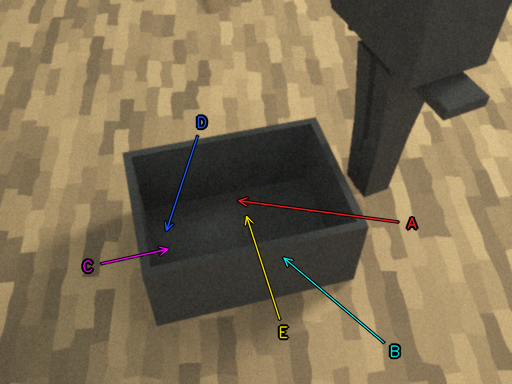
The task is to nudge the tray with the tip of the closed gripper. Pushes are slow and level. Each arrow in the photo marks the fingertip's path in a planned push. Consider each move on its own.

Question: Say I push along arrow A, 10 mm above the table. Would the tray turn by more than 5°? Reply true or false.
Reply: true

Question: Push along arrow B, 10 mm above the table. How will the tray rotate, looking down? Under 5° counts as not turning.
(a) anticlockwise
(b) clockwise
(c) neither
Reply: a

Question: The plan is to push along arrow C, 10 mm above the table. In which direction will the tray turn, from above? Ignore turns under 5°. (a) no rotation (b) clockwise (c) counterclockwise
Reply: a
